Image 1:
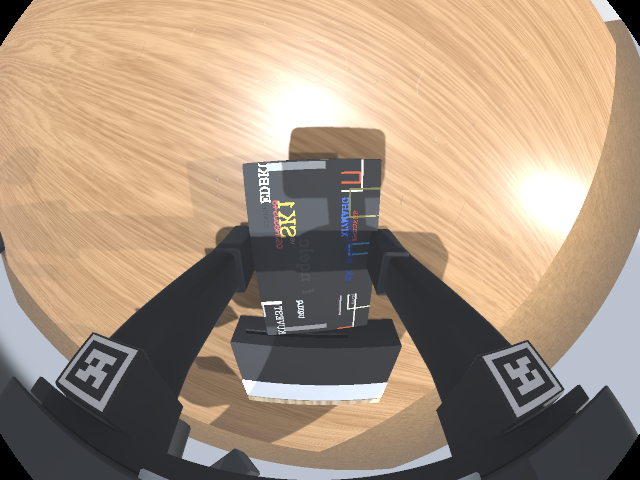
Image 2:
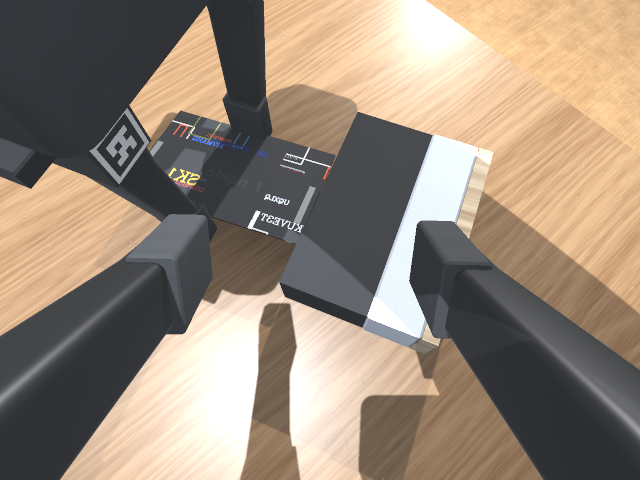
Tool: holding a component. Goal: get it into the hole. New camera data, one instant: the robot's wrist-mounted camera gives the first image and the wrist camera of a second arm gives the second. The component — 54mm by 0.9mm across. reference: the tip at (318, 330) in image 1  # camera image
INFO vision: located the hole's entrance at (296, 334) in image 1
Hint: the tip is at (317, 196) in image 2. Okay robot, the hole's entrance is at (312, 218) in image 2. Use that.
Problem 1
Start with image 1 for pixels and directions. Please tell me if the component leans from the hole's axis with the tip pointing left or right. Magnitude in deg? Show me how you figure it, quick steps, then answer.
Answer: Tip at (318, 330)
50 mm back along its center line: (316, 246)
If it were straight, that would be at (322, 246)
The difference has a component of 5.9 px left
At about 2.37 px/mm, that's 5.9 / 2.37 = 2.5 mm
Its rear end leans asin(2.5 / 50) = 3° that way, so its tip points right
=> 3 degrees right

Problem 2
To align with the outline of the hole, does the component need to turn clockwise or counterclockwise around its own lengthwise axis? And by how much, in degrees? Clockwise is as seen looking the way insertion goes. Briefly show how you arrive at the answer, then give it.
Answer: Across its tip, its midline runs from (270, 334) to (364, 324)
Matched to the hole, that would run from (271, 330) to (365, 329)
So it's rolled about 8° counterclockwise
=> 8 degrees clockwise

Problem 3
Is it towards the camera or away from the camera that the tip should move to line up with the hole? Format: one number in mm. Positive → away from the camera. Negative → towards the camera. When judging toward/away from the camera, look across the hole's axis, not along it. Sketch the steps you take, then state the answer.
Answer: Image 1: tip at (318, 330), hole at (296, 334)
Image 2: tip at (317, 196), hole at (312, 218)
Let g be the gap along the axis, d the offset away from image 1's camera, and s the offset to the right in image 1
s ≈ 11.9 mm
In image 1 it looks 1.7 mm out along the axis: 0.69 g + 0.73 d - 0.05 s = 1.7
In image 2 it looks 1.3 mm out along the axis: 0.98 g - 0.18 d - 0.08 s = 1.3
Solving: g = 2.5 mm, d = 0.8 mm
=> -0.8

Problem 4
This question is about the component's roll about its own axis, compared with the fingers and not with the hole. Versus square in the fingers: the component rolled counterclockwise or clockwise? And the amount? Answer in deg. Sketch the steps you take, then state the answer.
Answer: Across its tip, its midline runs from (270, 334) to (364, 324)
Square in the fingers, that would run from (271, 330) to (365, 328)
So it's rolled about 7° counterclockwise
=> 7 degrees counterclockwise
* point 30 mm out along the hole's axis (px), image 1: (294, 290)
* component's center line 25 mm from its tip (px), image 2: (267, 181)
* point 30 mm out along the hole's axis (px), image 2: (252, 197)
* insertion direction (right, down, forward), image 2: [0.93, 0.34, -0.15]
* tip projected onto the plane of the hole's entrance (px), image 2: (322, 198)
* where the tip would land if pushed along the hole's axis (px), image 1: (318, 334)
